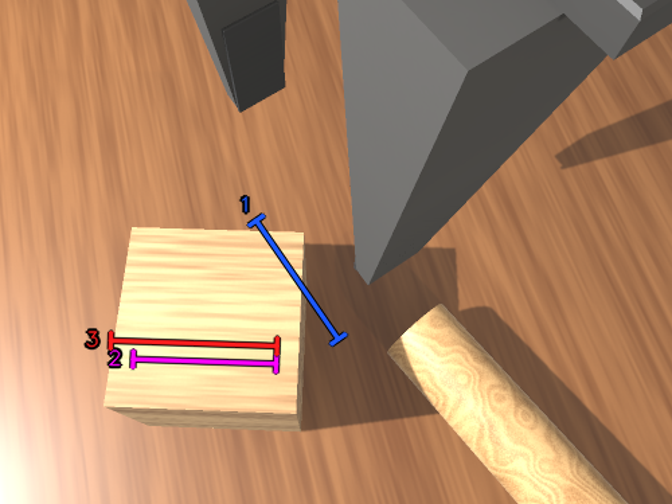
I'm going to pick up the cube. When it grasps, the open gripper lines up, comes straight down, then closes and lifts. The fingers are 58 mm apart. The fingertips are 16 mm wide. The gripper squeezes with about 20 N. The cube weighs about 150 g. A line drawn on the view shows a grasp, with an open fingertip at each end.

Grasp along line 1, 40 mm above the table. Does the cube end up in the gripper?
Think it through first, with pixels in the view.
Open fingertips: (256, 220) and (338, 339)
Way in: clear.
The fingers overlap it by 23 mm from their tips.
They meet a corner or a slope.
That's too steep for friction to hold.
Answer: No.
